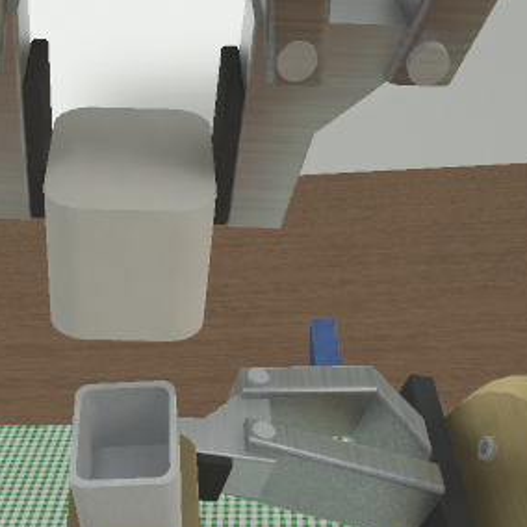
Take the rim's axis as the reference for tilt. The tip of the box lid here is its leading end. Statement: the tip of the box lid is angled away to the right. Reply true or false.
false
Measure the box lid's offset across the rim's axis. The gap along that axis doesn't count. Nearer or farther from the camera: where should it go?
nearer
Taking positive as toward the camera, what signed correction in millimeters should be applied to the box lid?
+12 mm
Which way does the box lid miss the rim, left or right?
right
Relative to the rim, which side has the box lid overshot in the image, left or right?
Right
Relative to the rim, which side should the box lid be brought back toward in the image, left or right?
Left
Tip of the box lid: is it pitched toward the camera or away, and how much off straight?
Toward, 3°
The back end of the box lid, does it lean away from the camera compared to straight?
Yes
